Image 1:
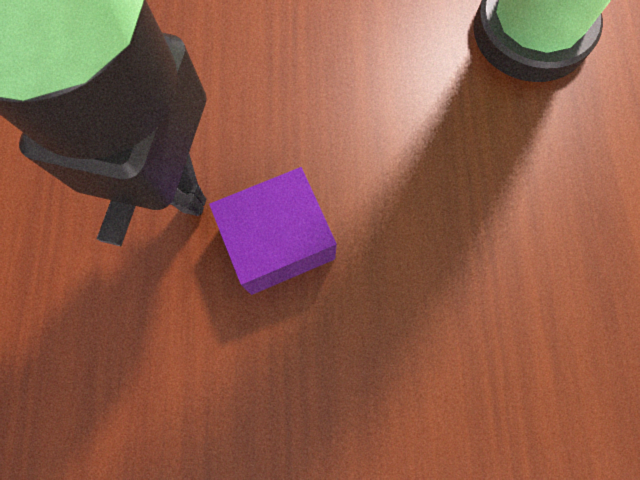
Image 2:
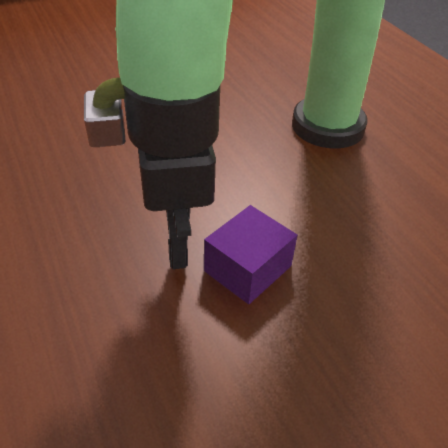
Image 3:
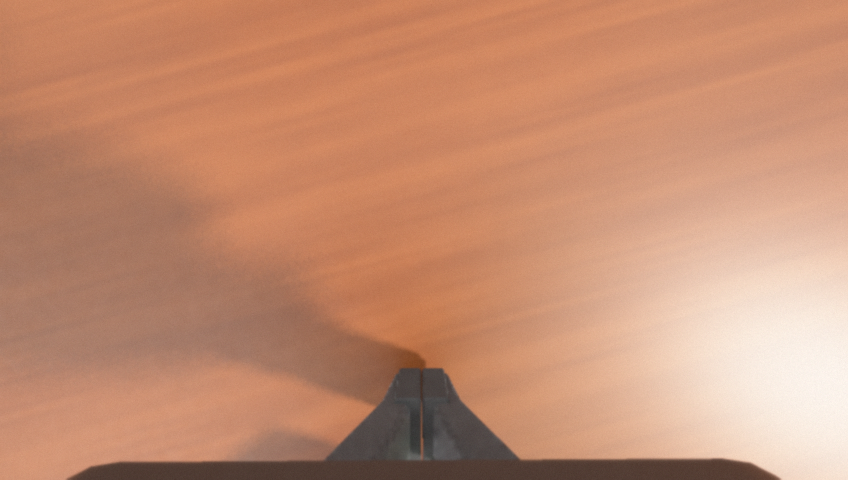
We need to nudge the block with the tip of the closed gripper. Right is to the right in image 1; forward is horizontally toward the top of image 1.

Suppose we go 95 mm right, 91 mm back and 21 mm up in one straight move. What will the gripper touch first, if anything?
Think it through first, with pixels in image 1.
Path of the gripper's tip: [193, 204] to [333, 338]
Height above the table: 7 mm to 28 mm
After 16 mm, a finger hits the block at [211, 207].
Answer: The block
